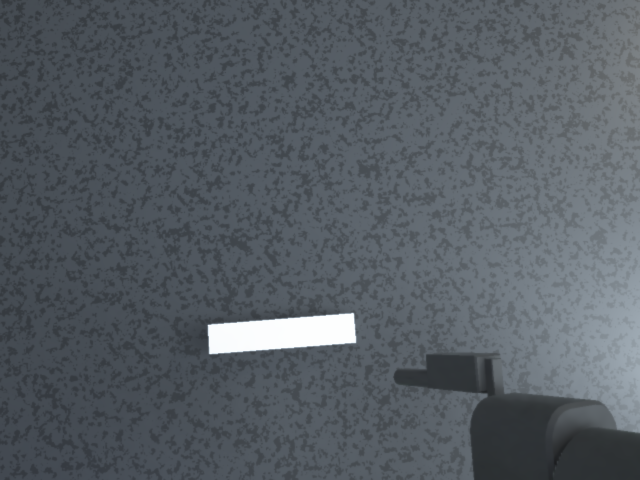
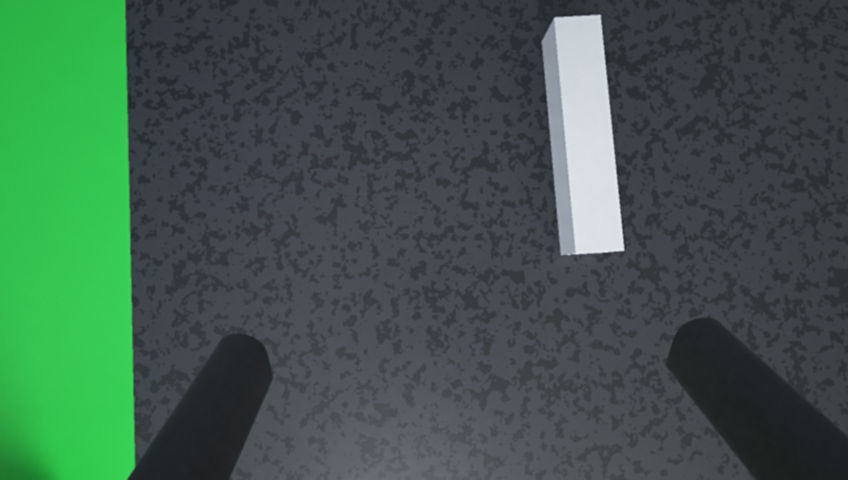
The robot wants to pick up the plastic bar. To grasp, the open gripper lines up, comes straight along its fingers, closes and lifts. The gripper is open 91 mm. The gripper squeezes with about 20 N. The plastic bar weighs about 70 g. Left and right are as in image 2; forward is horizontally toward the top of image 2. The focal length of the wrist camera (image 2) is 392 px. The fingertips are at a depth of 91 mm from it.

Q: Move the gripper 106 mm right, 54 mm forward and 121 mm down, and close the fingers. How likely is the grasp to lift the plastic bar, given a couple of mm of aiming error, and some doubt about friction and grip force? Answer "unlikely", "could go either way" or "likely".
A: could go either way

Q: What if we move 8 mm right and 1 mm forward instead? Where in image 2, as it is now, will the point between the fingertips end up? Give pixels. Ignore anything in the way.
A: [504, 347]

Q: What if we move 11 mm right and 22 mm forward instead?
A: [517, 255]
